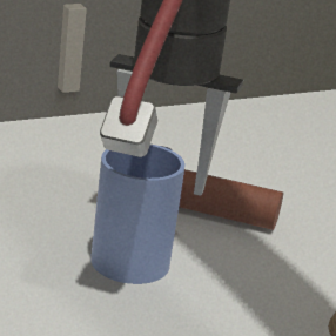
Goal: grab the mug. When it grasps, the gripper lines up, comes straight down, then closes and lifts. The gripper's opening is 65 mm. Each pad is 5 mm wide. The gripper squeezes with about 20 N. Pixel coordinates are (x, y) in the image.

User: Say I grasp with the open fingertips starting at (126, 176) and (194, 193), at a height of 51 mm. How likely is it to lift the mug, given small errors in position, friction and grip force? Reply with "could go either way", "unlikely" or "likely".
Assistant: likely
